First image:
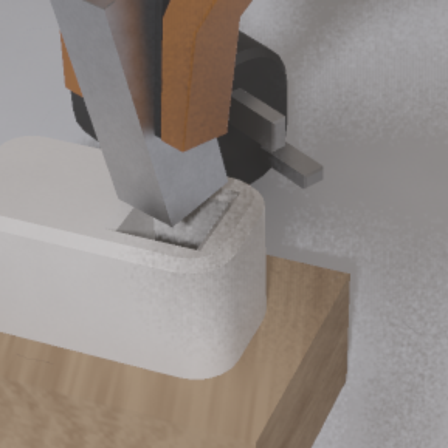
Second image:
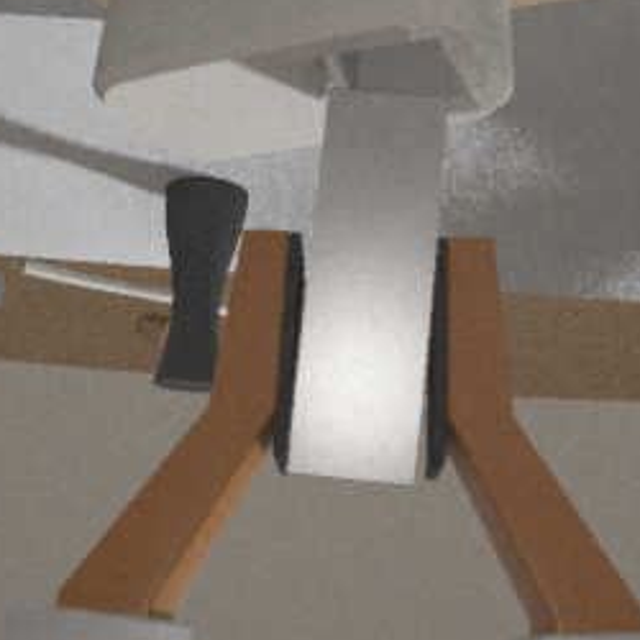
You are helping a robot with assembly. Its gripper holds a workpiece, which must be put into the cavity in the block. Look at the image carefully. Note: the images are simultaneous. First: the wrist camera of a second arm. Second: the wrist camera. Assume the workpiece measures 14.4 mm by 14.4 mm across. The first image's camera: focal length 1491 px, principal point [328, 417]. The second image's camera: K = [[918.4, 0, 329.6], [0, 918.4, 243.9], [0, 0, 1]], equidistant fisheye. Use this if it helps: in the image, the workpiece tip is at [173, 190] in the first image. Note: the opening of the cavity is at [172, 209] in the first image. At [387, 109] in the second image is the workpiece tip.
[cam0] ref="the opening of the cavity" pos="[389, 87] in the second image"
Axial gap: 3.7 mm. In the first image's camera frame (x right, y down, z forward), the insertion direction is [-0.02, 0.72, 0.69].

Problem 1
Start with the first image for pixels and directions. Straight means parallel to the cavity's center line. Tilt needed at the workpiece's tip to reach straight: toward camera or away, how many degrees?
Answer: Toward, 4°
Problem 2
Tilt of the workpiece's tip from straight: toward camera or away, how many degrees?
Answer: Away, 4°
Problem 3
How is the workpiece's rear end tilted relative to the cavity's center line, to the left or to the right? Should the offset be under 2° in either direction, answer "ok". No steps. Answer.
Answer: Left
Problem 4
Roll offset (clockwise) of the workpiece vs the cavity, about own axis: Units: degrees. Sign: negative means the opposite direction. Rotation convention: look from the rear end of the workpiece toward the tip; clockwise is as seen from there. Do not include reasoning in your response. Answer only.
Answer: 23
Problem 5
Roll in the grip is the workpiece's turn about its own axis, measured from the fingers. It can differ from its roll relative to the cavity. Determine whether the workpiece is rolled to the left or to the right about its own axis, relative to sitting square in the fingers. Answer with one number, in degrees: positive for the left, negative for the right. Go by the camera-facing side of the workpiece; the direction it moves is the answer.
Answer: 0
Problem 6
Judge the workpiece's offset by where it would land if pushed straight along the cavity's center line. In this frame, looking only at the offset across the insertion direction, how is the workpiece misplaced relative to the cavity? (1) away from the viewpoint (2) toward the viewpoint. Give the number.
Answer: 1
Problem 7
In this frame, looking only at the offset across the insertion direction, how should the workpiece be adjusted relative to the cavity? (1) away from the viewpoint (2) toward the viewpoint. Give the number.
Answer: 2
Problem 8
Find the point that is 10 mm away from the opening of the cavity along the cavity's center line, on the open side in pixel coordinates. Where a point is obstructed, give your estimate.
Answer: [169, 164]
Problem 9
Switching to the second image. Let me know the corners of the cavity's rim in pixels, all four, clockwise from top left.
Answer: [307, 67], [428, 46], [466, 106], [356, 122]
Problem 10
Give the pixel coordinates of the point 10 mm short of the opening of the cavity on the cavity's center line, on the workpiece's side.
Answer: [387, 156]
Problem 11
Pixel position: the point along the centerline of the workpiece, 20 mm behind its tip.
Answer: [372, 264]
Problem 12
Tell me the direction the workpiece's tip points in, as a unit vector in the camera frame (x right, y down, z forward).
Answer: [0.10, -0.98, 0.15]
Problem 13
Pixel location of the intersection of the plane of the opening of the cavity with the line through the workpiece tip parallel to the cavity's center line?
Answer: [388, 84]
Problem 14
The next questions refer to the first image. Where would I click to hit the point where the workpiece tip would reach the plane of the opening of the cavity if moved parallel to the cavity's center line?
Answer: [174, 207]
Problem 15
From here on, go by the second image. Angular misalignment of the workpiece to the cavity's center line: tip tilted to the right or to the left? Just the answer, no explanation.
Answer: Right
